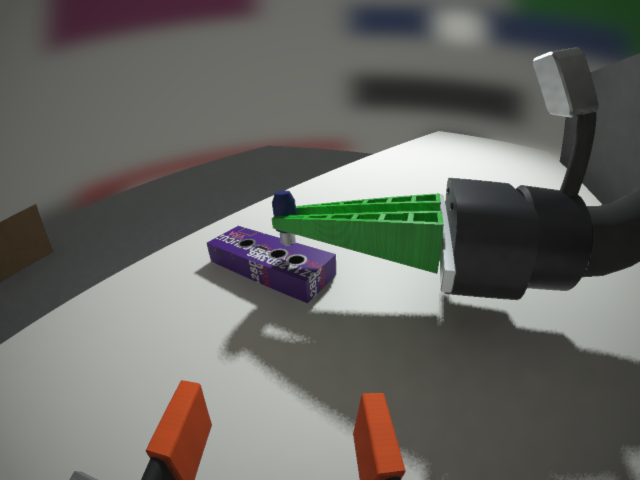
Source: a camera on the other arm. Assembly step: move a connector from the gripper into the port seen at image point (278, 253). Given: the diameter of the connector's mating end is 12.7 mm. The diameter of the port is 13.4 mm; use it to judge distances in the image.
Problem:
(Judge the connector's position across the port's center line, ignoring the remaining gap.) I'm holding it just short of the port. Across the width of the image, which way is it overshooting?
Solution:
To the right.
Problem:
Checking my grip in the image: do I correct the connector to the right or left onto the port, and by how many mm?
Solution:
Left, 9.7 mm
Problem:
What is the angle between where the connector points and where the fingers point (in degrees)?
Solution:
90 deg
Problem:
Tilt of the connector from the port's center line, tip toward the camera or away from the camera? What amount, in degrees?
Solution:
Toward, 3 deg
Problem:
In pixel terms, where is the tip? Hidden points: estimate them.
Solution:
(288, 243)
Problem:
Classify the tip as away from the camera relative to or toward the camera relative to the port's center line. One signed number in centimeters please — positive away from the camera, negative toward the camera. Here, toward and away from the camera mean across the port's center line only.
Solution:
-0.52
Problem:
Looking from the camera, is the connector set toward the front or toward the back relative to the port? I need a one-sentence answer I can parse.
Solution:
It is set toward the front.
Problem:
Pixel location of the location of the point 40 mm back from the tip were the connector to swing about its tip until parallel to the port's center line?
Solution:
(284, 197)
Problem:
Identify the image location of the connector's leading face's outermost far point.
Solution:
(288, 241)
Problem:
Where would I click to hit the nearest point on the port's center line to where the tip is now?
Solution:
(276, 242)
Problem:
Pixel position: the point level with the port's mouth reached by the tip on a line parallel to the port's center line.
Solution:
(289, 255)
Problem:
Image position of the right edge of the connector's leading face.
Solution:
(294, 243)
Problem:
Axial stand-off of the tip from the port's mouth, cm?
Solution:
1.14 cm
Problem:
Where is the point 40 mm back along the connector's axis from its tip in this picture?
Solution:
(282, 196)
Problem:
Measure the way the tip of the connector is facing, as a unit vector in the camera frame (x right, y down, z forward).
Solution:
[0.07, 0.90, 0.42]
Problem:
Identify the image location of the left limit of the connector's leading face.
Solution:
(283, 244)
